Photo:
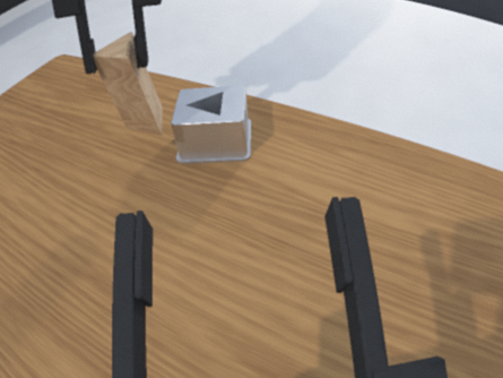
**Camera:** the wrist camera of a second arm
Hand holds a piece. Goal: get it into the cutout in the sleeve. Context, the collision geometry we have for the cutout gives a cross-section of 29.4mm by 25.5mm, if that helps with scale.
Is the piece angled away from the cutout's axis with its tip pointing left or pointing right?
right
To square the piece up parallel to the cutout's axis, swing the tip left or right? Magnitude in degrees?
7 degrees left
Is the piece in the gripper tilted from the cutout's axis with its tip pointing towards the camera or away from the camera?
away
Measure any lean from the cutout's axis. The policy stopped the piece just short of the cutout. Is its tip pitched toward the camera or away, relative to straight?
Its tip is pitched away from the camera.
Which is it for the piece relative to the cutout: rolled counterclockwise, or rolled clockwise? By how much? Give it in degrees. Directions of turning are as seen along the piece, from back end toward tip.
9 degrees counterclockwise
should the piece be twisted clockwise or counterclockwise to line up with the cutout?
clockwise
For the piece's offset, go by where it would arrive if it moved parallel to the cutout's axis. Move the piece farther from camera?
Yes
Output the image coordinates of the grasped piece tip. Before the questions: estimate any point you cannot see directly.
(150, 124)
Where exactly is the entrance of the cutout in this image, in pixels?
(209, 103)
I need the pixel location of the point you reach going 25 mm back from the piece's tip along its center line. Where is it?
(138, 96)
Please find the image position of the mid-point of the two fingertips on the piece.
(117, 68)
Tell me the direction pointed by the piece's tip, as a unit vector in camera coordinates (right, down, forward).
[0.15, 0.59, 0.79]
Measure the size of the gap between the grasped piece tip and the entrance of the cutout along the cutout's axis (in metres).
0.0015
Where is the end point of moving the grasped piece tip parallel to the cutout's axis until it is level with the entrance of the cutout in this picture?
(151, 126)
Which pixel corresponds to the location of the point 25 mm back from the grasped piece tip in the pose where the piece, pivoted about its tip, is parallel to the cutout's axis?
(142, 92)
